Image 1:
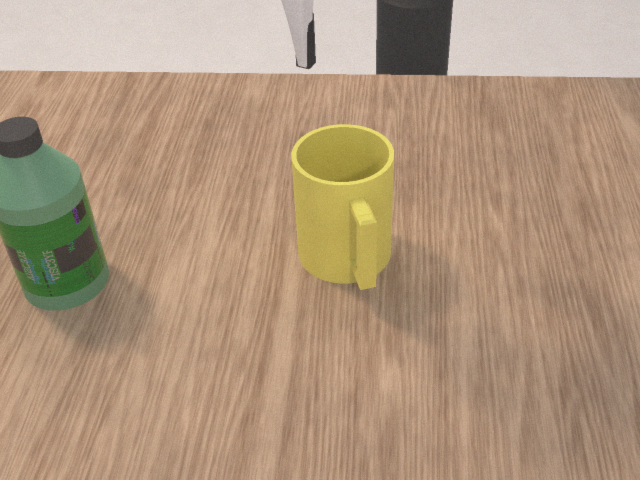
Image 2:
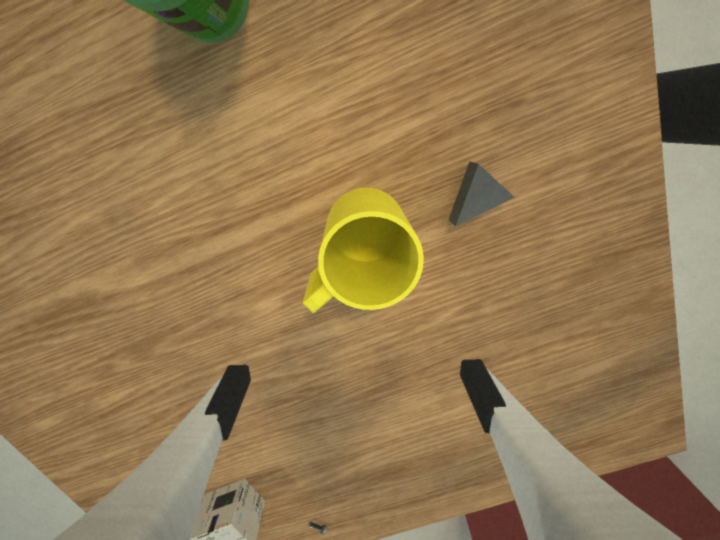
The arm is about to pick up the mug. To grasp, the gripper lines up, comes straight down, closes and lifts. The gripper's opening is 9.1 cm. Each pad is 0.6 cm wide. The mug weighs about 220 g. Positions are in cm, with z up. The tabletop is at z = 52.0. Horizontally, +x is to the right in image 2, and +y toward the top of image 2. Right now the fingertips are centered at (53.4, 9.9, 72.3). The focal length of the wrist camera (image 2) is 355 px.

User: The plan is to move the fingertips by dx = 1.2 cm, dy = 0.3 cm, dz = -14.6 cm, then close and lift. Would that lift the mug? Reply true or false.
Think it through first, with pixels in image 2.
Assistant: Open fingertips: (311, 253) and (423, 251)
Their height above the table: 5.8 cm
Way in: clear.
The fingers overlap it by 3.8 cm from their tips.
Width at the pads: 7.3 cm
Once gripped, the pads press on it about 10° from head-on.
Weight: about 220 g
Center of mass: (362, 244), 0.6 cm horizontally from the middle of where it's gripped
The pads can hold that.
Answer: true

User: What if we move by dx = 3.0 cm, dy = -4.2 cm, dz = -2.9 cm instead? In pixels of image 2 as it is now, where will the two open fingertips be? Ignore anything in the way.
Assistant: (327, 400) and (491, 396)

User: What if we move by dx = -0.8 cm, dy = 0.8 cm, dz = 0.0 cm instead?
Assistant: (229, 358) and (444, 353)

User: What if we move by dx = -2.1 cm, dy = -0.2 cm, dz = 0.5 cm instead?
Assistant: (198, 384) and (414, 379)

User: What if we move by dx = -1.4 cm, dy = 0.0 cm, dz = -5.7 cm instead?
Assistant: (252, 310) and (408, 306)
